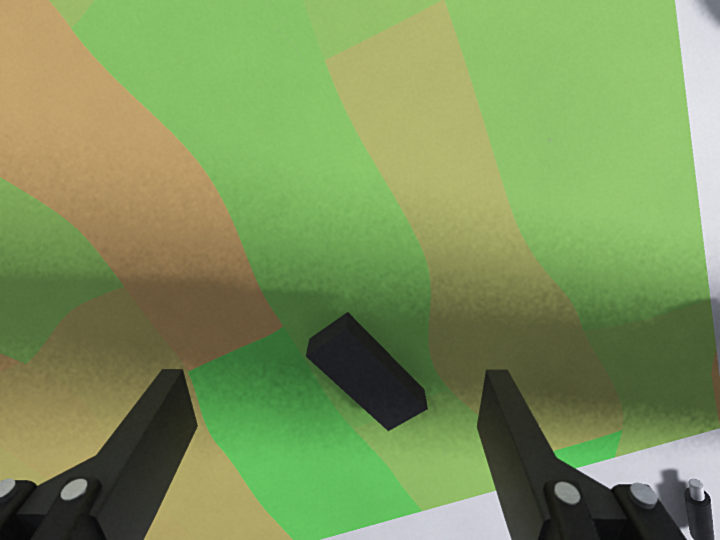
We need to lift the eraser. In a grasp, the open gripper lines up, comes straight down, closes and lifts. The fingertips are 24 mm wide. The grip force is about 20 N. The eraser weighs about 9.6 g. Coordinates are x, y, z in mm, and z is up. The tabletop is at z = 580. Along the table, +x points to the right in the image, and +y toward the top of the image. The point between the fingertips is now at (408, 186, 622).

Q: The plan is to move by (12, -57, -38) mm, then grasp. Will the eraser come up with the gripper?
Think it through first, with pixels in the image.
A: Open fingertips: (272, 432) and (468, 433)
Their height above the table: 4 mm
Way in: clear.
The fingers overlap it by 7 mm from their tips.
They meet a corner or a slope.
That's too steep for friction to hold.
Answer: No.
